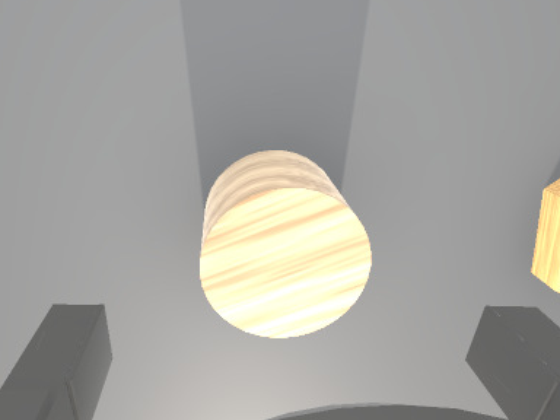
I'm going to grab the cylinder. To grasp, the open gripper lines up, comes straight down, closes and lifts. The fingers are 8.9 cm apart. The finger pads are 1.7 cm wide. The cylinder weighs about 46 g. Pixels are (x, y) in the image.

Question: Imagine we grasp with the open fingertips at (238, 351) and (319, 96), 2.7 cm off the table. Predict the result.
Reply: It's held firmly, and lifts cleanly.
